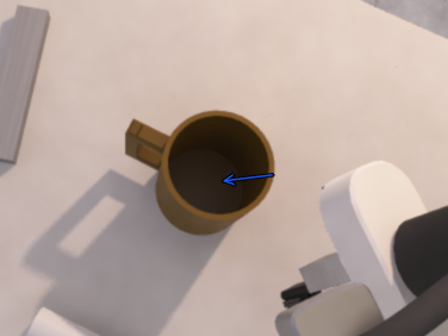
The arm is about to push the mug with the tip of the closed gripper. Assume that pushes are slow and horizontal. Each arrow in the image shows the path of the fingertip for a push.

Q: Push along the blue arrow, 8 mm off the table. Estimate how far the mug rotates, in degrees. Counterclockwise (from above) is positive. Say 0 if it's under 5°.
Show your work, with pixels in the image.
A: The push goes from [272, 174] to [224, 180].
In the image, it goes mostly left.
The center of mass is at [199, 176]. Projected to the push's height, it's at [194, 184].
The push's line passes through the center of mass.
Pushing left, through the center of mass, slides it with almost no turn.
Answer: 0
